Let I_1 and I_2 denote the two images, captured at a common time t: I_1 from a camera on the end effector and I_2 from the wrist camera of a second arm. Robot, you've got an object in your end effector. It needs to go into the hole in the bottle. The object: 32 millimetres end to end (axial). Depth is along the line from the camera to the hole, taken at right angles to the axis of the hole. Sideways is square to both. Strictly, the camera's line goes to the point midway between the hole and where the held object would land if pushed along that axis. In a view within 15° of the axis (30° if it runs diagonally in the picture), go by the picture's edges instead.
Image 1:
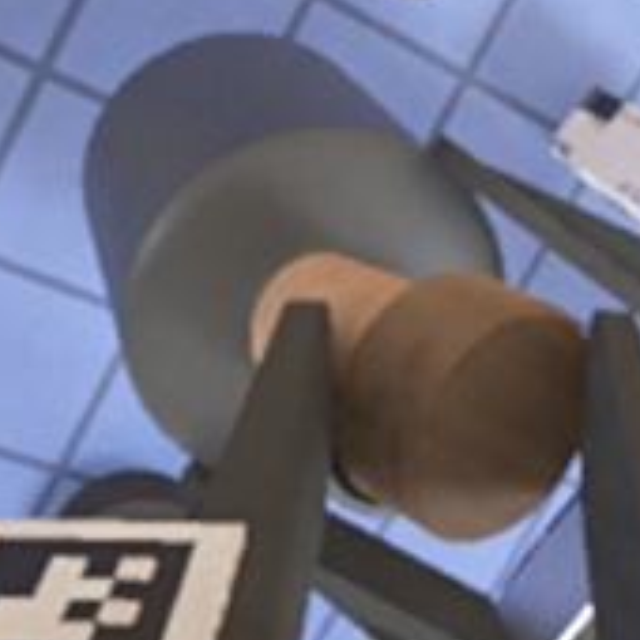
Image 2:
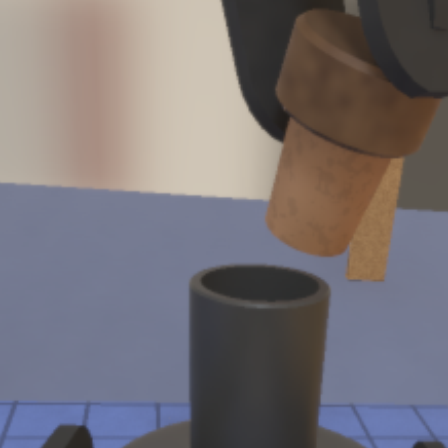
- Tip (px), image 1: (313, 321)
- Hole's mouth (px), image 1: (399, 441)
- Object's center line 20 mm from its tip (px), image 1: (427, 383)
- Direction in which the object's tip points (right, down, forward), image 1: [-0.69, -0.31, 0.65]
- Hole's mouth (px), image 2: (260, 282)
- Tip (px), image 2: (307, 230)
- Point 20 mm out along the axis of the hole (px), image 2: (266, 145)
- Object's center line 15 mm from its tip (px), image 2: (336, 152)
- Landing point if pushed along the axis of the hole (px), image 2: (305, 251)
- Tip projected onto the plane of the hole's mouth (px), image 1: (305, 308)

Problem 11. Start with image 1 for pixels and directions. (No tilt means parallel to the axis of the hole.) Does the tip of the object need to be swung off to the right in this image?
Yes.

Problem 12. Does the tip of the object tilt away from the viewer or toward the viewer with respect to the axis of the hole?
Toward

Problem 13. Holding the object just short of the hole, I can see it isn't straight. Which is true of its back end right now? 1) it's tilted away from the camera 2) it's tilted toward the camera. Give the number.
1

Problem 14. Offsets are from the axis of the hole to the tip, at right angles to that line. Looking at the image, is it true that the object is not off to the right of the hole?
Yes

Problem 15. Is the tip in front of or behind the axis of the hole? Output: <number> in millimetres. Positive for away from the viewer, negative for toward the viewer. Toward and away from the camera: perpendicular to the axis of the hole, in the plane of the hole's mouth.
-22.2

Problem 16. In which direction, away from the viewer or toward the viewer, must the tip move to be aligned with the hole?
Away
